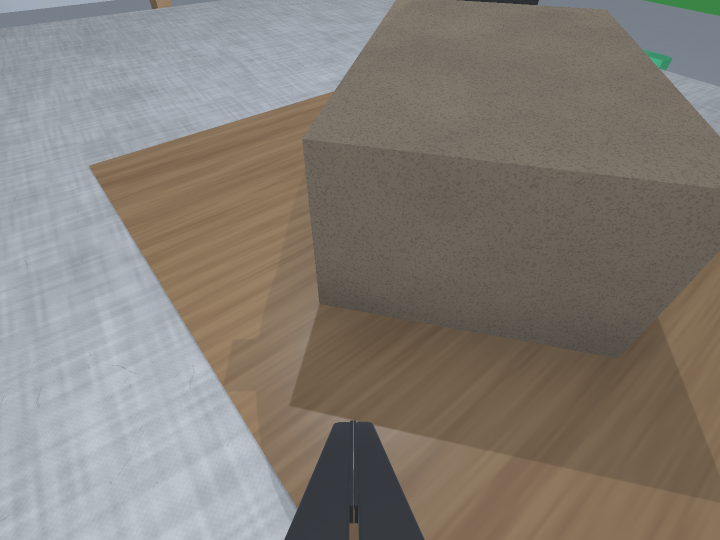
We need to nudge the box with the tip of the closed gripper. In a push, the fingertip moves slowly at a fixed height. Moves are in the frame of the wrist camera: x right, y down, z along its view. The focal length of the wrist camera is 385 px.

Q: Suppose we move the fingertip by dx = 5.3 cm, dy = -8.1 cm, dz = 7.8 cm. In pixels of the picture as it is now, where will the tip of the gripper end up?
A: [451, 225]

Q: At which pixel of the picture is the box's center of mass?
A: [483, 136]

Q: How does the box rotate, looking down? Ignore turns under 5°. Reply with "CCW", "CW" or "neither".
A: neither

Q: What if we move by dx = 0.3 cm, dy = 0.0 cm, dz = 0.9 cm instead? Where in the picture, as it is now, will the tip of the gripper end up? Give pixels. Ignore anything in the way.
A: [361, 417]
